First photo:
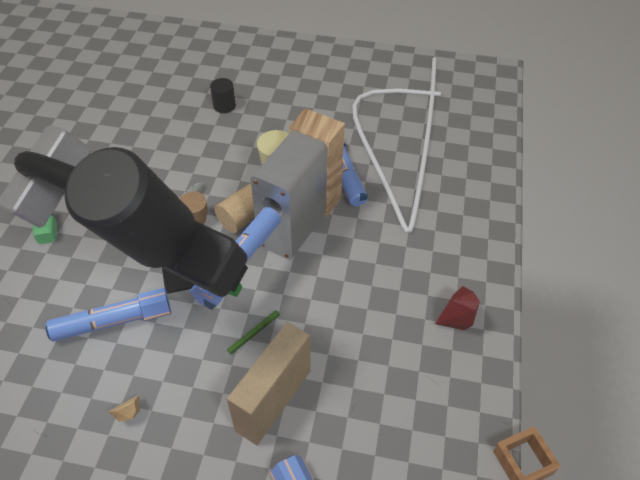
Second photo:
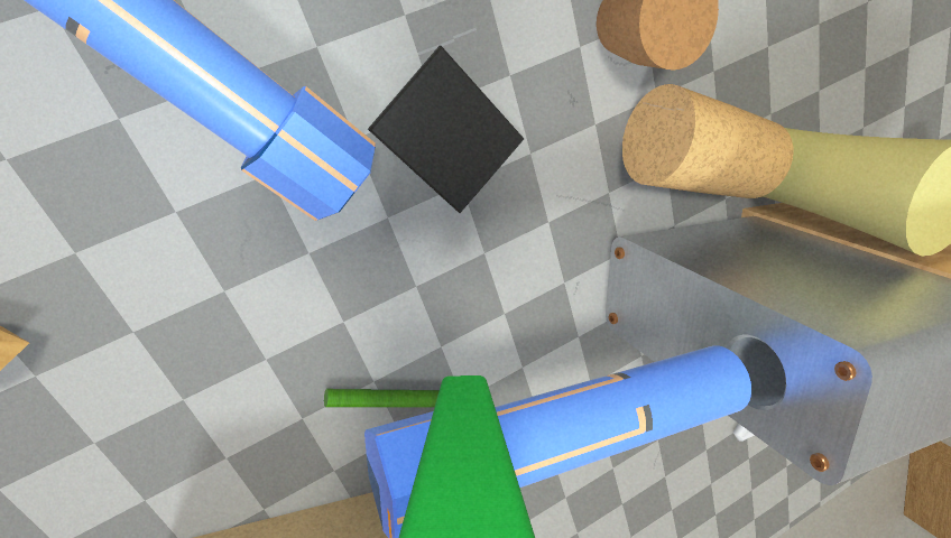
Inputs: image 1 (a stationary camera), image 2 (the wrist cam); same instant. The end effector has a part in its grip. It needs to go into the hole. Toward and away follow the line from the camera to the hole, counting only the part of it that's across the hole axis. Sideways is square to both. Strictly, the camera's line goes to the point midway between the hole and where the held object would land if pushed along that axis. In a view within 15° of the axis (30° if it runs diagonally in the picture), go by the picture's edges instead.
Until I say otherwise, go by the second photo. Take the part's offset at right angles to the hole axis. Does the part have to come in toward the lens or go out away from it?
in
